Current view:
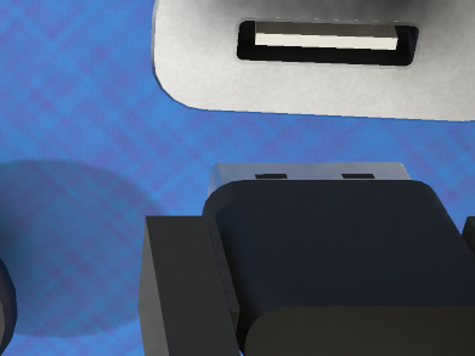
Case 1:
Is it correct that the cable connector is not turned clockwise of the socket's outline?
No

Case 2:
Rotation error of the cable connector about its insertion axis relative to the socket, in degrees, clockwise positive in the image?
+2

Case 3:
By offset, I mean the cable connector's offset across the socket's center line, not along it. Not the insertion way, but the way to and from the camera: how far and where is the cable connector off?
8.5 mm too far from the camera

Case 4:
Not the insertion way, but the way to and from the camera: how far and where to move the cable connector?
8.5 mm closer to the camera

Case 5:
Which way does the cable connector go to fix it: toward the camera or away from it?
Toward the camera, 8.5 mm.

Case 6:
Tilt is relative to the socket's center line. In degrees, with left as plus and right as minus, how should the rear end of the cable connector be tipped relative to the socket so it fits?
+9°

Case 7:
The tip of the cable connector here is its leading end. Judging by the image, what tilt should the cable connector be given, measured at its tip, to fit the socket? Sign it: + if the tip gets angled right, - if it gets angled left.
9°

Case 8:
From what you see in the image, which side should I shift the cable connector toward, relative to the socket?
The right

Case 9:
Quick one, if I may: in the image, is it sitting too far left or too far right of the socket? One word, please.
left

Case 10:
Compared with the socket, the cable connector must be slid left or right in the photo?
Right

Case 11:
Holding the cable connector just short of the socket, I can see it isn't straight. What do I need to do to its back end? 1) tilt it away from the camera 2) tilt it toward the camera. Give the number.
2

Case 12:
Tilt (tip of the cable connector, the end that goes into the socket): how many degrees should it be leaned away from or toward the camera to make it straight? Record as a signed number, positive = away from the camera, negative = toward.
3°

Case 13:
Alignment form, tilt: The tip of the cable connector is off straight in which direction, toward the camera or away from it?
The tip is off straight by 3° toward the camera.
